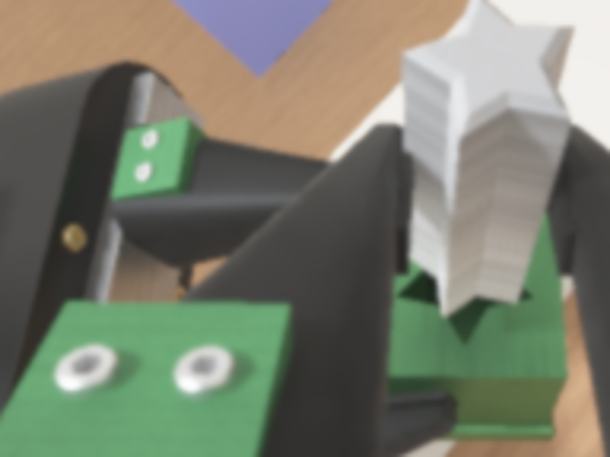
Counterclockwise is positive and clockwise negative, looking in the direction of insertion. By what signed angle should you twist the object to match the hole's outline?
+24°
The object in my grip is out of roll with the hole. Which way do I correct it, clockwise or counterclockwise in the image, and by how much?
Counterclockwise, by 24°.
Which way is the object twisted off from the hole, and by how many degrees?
Clockwise, 24°
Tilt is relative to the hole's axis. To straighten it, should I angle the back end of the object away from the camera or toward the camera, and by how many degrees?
Away from the camera, 2 degrees
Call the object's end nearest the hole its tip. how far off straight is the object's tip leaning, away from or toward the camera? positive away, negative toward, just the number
+2°
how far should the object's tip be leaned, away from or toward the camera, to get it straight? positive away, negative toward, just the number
-2°
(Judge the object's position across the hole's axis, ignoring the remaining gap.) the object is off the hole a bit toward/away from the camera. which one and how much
toward, 3 mm
